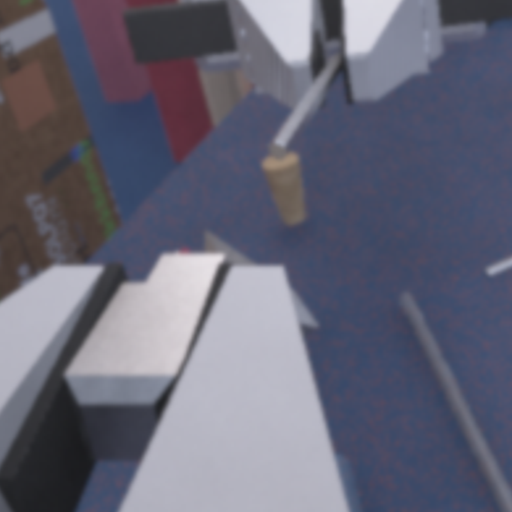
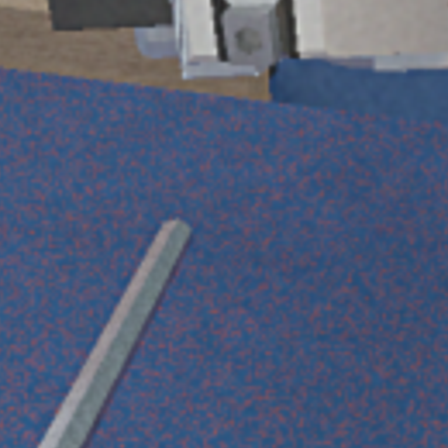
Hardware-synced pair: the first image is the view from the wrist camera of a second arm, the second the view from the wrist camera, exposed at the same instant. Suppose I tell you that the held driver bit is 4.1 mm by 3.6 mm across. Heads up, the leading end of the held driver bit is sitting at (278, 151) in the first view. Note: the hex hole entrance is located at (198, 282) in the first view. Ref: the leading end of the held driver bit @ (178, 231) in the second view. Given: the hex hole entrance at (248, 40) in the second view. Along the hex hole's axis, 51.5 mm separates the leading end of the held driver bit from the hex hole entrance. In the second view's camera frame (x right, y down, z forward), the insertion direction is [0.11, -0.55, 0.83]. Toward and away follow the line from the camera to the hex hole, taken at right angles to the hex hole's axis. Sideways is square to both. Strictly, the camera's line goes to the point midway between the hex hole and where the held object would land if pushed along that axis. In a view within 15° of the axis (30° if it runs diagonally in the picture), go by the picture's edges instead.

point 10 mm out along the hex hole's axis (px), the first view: (220, 238)
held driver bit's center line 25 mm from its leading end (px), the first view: (306, 108)
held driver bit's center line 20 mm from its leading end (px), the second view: (125, 332)
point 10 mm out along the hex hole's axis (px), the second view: (234, 61)
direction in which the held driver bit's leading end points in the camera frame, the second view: [0.14, -0.61, 0.78]
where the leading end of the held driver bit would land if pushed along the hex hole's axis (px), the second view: (263, 83)
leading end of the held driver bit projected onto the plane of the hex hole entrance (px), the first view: (195, 329)

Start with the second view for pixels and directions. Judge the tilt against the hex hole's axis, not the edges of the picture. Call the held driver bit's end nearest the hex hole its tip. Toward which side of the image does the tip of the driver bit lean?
Right

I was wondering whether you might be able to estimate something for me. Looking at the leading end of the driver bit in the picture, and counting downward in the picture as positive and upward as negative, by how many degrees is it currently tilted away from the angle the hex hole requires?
-5°

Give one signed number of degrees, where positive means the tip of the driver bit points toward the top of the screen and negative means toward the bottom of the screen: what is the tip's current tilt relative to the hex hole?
5

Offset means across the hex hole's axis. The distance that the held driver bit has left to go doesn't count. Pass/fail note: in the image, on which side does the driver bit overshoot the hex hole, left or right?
Right

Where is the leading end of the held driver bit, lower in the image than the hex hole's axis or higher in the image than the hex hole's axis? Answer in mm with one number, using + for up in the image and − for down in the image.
-7.3

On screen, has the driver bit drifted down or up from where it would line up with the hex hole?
Down

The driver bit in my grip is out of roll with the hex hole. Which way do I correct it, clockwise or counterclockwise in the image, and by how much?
Counterclockwise, by 13°.

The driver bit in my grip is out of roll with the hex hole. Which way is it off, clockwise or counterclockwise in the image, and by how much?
Clockwise, by 13°.
